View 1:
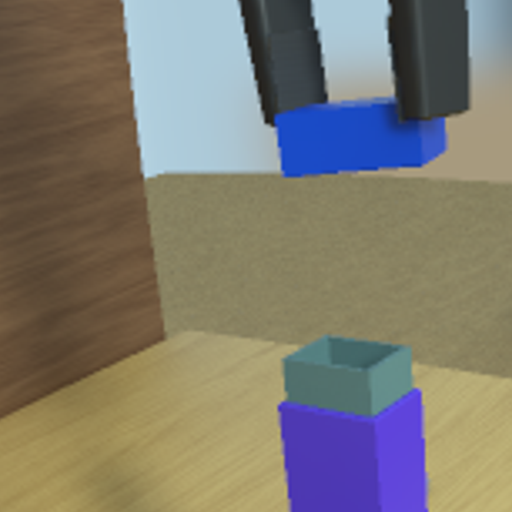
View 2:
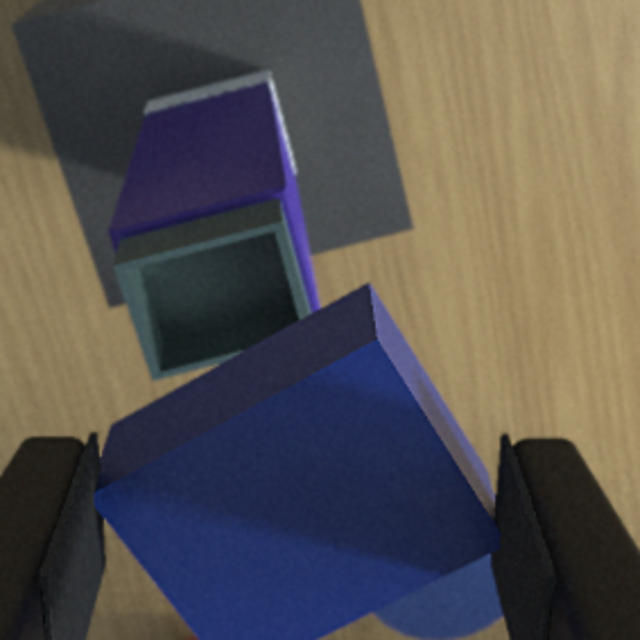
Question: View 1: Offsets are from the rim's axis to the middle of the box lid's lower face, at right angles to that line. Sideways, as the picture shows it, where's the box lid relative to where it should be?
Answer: Too far right

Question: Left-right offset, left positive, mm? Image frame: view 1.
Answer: -7 mm

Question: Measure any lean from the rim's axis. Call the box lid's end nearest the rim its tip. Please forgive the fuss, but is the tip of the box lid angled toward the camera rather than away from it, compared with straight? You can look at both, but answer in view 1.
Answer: Yes

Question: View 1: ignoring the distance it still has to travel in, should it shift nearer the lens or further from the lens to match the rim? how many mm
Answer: further from the lens, 5 mm

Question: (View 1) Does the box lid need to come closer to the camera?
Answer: No.

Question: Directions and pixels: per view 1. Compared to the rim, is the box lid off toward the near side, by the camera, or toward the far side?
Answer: Toward the near side, 5 mm.

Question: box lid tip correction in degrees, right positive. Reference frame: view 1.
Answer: -3

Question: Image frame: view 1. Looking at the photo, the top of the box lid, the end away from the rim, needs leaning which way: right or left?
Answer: right
